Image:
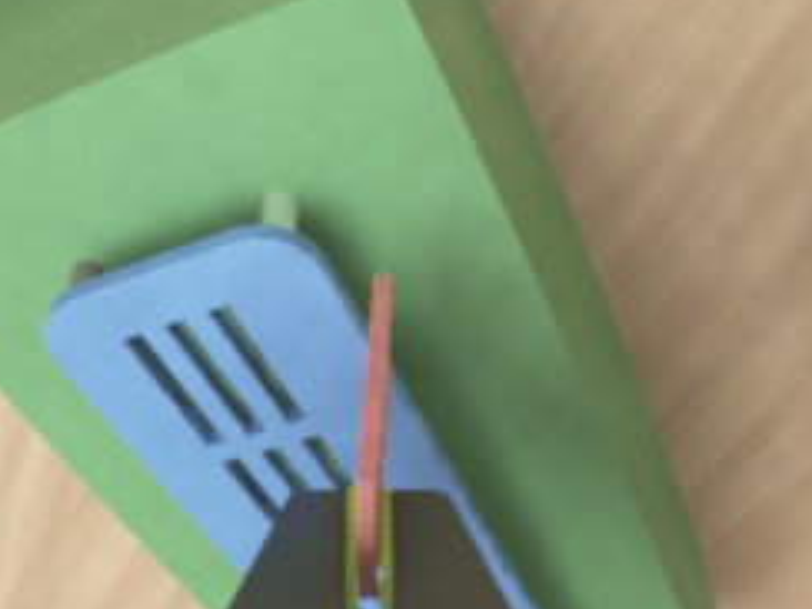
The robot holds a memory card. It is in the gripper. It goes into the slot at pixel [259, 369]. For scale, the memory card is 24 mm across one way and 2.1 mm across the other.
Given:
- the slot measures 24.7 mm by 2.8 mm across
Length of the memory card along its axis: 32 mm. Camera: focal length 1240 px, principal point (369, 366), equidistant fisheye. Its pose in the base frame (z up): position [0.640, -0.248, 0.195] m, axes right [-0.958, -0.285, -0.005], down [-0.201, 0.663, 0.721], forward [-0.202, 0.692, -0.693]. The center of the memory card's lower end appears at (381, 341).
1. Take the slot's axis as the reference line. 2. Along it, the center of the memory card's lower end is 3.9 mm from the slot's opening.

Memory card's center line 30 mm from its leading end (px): (368, 531)
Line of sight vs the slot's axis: 47°
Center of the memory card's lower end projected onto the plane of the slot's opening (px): (381, 321)
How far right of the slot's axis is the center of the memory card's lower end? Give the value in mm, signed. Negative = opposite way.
16.2
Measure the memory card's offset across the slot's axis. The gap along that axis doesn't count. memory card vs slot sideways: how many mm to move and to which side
16.2 mm, left
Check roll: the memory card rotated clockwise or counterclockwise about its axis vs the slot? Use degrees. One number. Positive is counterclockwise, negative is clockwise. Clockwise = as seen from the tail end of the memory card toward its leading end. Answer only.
-23
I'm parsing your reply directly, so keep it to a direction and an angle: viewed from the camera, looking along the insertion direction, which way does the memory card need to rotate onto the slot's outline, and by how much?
counterclockwise 23°
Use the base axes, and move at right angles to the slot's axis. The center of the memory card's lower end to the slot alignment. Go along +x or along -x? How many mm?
+x, 13.5 mm
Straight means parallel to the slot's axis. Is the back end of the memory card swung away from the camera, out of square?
Yes
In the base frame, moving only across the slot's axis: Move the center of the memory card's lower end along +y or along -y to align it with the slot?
+y
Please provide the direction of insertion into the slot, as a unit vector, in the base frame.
[0.00, 0.00, -1.00]
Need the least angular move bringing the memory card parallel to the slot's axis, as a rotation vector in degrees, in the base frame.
[3, -2, 0]
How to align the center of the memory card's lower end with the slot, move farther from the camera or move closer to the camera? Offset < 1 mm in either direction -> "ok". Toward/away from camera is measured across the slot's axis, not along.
Farther
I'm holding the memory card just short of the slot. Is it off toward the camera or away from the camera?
It's off toward the camera.
